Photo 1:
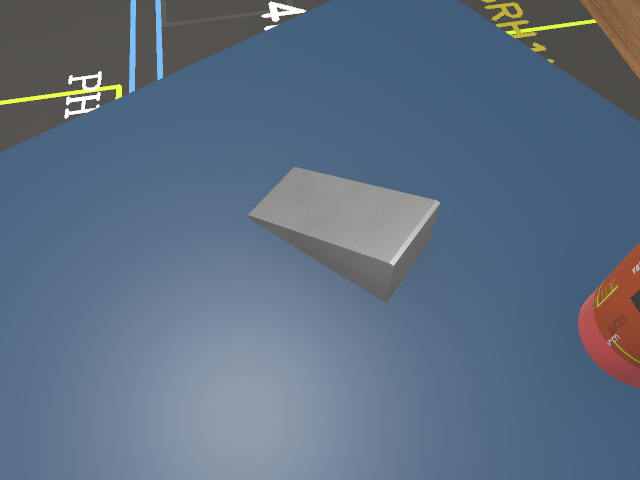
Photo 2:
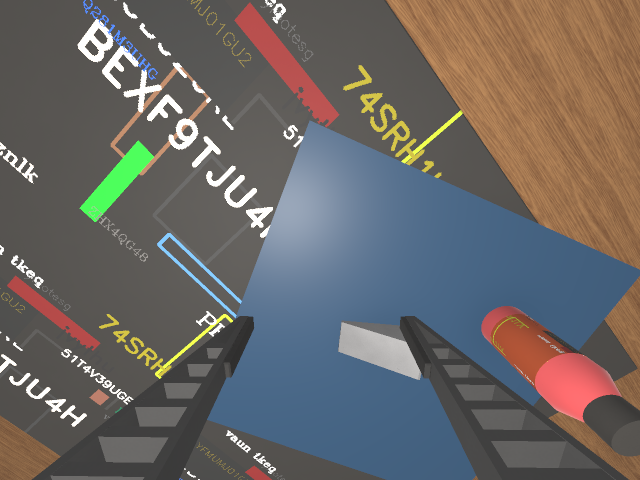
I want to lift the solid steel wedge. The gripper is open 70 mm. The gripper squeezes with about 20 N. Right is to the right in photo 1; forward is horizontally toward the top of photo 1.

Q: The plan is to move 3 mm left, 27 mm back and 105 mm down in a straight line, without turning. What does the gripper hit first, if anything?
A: Nothing
